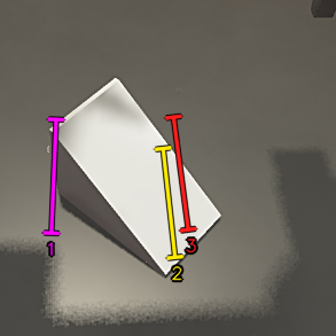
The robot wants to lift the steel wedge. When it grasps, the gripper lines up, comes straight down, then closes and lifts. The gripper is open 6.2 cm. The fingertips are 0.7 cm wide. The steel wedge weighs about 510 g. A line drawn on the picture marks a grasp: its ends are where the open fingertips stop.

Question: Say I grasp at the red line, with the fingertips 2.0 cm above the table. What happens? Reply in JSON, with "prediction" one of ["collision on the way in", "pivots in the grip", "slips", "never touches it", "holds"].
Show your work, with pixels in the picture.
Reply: Open fingertips: (173, 117) and (188, 229)
Way in: clear.
The fingers overlap it by 0.4 cm from their tips.
They meet a corner or a slope.
That's too steep for friction to hold.
Answer: {"prediction": "slips"}
